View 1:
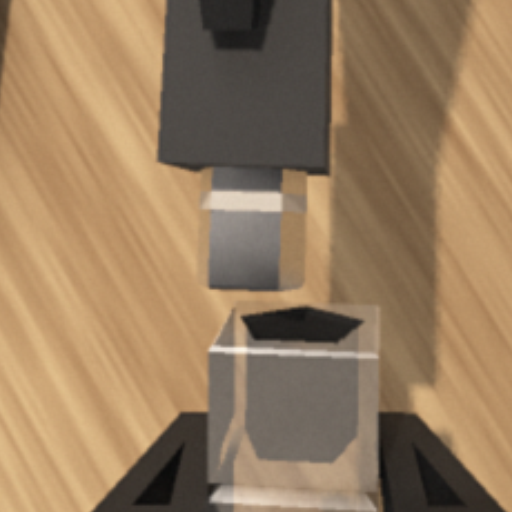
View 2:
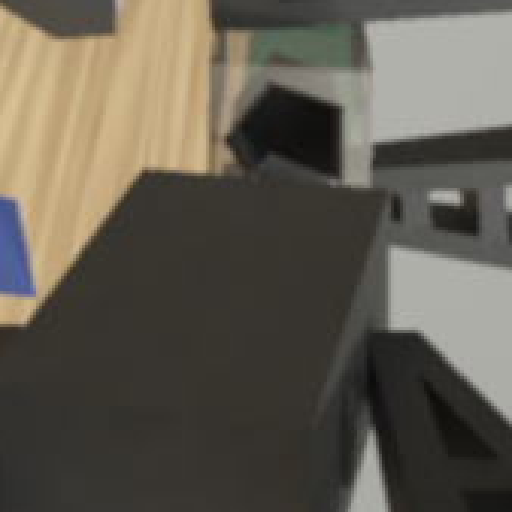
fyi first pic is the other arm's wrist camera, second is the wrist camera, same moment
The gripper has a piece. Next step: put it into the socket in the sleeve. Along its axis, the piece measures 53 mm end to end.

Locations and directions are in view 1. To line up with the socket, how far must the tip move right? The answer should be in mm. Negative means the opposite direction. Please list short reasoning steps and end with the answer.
Tip at (248, 287), socket at (300, 324)
Gap along the axis ≈ 3.8 mm
Pushed straight in, it lands at (248, 322)
Its miss has a component of 52.3 px left
Scale that way ≈ 9.35 px/mm
Offset = 52.3 / 9.35 = 5.6 mm
So: 5.6

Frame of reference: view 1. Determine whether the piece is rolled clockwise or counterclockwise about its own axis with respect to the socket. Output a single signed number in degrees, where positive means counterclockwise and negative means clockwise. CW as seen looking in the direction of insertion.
1

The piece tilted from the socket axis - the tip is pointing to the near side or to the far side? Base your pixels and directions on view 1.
Near side

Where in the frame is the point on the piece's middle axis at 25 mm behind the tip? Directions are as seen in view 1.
(256, 56)

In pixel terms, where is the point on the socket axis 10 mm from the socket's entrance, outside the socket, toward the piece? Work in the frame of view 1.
(301, 231)

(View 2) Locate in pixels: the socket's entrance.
(288, 142)

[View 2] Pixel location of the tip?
(289, 206)

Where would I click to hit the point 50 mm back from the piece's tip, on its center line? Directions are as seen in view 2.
(153, 492)

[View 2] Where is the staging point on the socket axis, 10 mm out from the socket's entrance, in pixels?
(288, 179)

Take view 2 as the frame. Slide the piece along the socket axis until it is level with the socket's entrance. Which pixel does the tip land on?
(289, 192)

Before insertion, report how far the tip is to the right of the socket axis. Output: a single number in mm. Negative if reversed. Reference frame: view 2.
0.0
